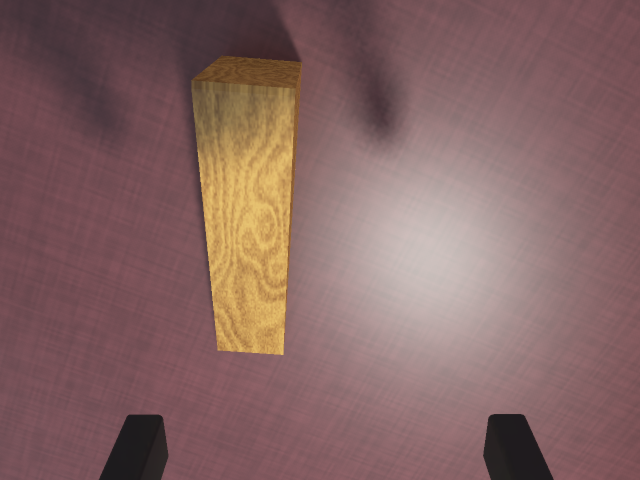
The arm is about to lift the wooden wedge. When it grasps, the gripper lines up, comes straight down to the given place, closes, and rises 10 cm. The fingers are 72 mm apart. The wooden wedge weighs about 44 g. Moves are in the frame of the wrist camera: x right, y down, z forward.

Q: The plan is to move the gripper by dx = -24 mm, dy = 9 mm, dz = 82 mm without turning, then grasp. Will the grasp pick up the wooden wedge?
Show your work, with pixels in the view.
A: Open fingertips: [158, 387] and [356, 386]
Their height above the table: 22 mm
Way in: clear.
Between the pads: nothing. They close 17 mm short of it.
Answer: No
